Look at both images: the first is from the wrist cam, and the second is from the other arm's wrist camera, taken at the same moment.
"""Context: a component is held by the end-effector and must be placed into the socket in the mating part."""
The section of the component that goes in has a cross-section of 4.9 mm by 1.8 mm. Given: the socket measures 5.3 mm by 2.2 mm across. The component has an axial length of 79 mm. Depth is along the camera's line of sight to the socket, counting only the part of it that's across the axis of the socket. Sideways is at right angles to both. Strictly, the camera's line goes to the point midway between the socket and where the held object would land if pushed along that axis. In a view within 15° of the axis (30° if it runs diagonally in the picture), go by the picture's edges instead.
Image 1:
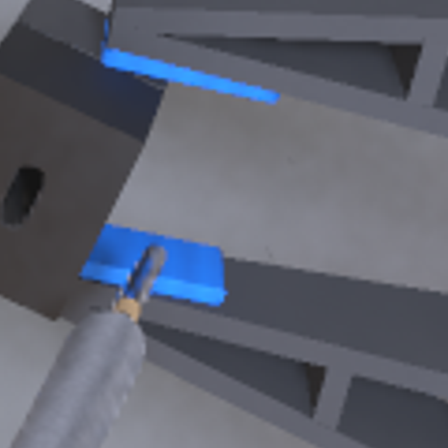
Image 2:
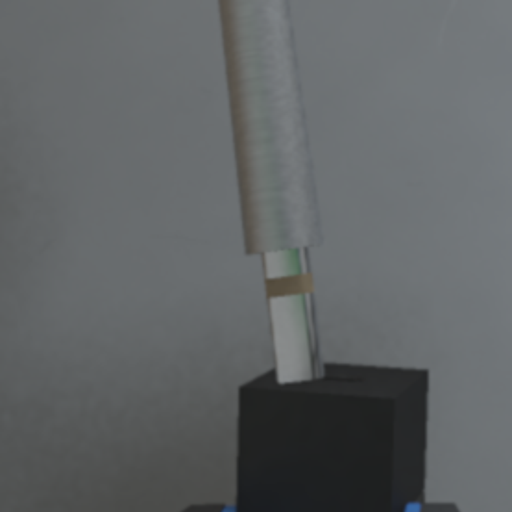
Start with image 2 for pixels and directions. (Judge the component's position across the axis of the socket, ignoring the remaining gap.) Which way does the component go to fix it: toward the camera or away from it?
Away from the camera, 10.4 mm.
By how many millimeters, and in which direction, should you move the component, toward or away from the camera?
10.4 mm away from the camera
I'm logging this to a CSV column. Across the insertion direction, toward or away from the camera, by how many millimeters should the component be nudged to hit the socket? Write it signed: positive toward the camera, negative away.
-10.4
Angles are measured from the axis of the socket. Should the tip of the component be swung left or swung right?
It should be swung left.
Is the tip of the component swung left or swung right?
It's swung right.
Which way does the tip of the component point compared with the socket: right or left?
Right
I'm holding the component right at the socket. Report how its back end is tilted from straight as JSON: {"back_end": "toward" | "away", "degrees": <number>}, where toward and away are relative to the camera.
{"back_end": "away", "degrees": 7.1}
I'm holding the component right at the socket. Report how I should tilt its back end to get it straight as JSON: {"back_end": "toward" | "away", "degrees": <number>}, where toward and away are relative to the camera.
{"back_end": "toward", "degrees": 7.1}
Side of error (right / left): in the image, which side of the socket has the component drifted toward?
Left
